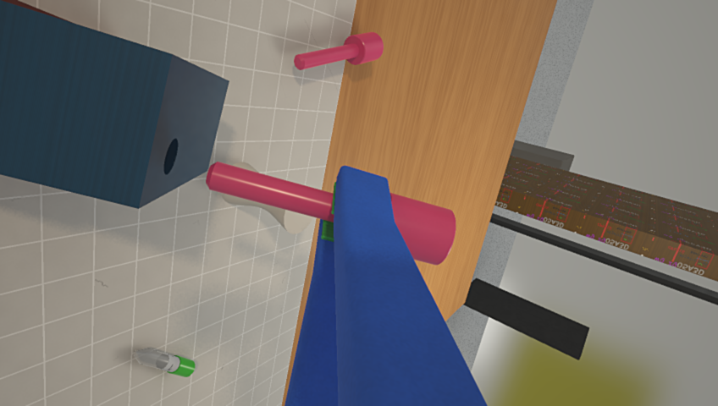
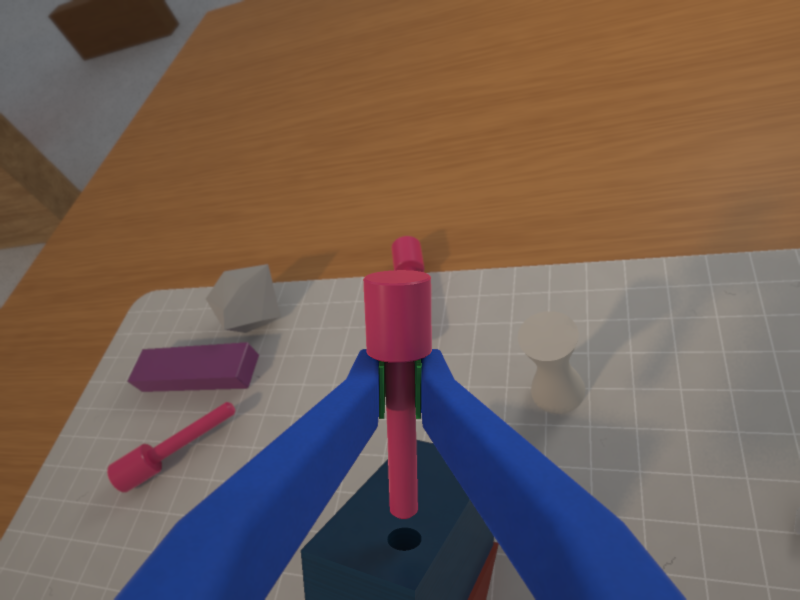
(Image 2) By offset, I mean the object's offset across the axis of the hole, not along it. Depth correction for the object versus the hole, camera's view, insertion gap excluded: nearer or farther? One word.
farther

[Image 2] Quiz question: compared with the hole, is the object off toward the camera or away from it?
Toward it

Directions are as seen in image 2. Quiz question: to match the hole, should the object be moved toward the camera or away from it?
Away from it
